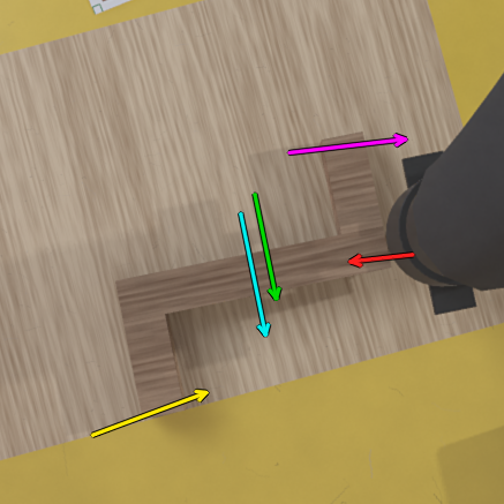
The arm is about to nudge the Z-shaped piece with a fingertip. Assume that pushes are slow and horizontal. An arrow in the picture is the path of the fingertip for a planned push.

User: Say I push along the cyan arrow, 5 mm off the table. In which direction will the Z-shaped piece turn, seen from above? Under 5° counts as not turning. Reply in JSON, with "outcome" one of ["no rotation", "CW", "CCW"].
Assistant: {"outcome": "no rotation"}
